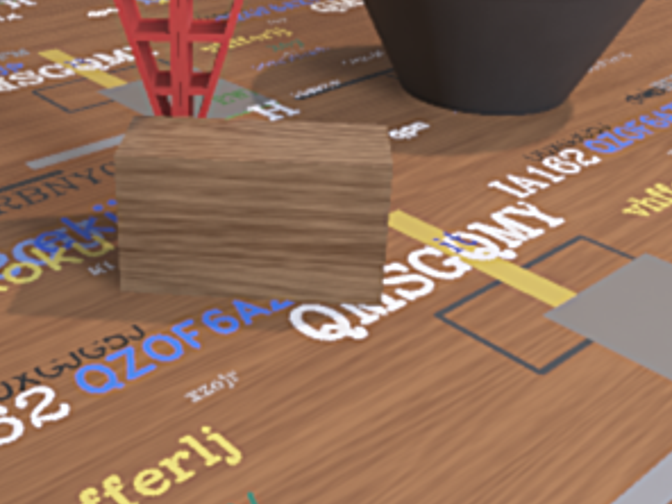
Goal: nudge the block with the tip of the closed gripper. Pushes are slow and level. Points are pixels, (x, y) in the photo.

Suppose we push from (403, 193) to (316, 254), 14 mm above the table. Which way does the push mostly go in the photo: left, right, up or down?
left

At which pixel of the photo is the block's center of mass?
(254, 207)

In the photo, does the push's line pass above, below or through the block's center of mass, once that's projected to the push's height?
Below it

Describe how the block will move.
It slides, and turns clockwise by about 40° (seen from above).
